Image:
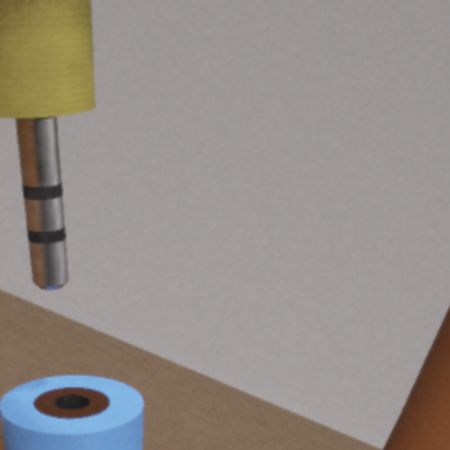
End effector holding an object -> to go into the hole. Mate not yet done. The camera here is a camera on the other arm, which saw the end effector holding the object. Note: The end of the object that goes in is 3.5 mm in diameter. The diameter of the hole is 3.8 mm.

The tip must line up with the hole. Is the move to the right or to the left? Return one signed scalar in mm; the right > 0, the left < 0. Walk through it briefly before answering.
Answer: Tip at (51, 285), hole at (71, 402)
Gap along the axis ≈ 10.5 mm
Pushed straight in, it lands at (57, 390)
Its miss has a component of 14.1 px to the left
Scale that way ≈ 9.55 px/mm
Offset = 14.1 / 9.55 = 1.5 mm
Answer: +1.5
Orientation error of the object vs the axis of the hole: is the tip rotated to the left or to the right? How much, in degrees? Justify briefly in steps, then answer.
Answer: Tip at (51, 285)
10 mm back along its center line: (40, 165)
If it were straight, that would be at (44, 164)
The difference has a component of 3.9 px to the left
At about 11.5 px/mm, that's 3.9 / 11.5 = 0.3 mm
Its back end leans asin(0.3 / 10) = 2° that way, so its tip points to the right
Answer: right, 2°
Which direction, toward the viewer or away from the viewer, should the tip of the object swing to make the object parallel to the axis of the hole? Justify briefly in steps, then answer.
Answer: If it were straight, the object would be seen about 76° from end-on
It's seen about 73° from end-on
Its back end leans 76 - 73 = 3° toward the viewer, so its tip points away from the viewer
Answer: toward
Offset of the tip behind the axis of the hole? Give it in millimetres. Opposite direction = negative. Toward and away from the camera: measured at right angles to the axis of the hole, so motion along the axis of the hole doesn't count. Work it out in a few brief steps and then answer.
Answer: Tip at (51, 285), hole at (71, 402)
Gap along the axis ≈ 10.5 mm
Pushed straight in, it lands at (57, 390)
Its miss has a component of 12.5 px away from the viewer
Scale that way ≈ 3.83 px/mm
Offset = 12.5 / 3.83 = 3.3 mm
Answer: +3.3
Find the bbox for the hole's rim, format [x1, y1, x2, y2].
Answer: [53, 395, 90, 410]
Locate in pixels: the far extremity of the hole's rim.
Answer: (71, 395)
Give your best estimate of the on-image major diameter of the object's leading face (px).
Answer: 25 px
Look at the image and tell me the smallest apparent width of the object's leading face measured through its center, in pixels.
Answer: 8 px
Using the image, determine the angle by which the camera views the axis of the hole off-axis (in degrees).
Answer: 67°
